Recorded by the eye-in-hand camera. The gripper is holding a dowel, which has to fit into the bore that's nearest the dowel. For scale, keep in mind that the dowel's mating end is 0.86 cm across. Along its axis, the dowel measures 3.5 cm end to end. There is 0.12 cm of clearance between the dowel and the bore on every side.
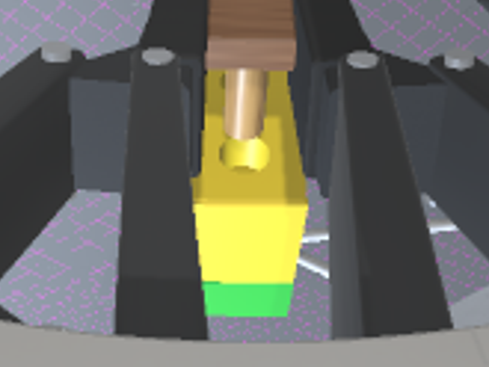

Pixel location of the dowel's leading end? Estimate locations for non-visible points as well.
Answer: (243, 129)
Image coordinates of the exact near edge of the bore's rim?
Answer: (242, 173)
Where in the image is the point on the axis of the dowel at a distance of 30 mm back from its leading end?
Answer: (250, 30)
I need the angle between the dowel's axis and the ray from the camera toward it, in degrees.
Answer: 41°
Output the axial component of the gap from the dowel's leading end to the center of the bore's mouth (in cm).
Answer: 0.21 cm
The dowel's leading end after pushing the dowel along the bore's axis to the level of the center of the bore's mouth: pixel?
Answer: (243, 135)
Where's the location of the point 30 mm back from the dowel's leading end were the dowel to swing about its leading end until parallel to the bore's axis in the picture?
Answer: (250, 30)
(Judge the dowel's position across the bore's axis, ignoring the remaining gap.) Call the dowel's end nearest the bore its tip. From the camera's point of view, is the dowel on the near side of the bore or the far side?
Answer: The far side.
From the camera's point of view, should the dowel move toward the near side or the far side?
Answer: Toward the near side.
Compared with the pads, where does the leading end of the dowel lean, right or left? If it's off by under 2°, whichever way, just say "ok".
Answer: ok
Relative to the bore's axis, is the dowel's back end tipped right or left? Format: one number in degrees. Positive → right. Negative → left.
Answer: 0
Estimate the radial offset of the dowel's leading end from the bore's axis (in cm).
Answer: 0.56 cm
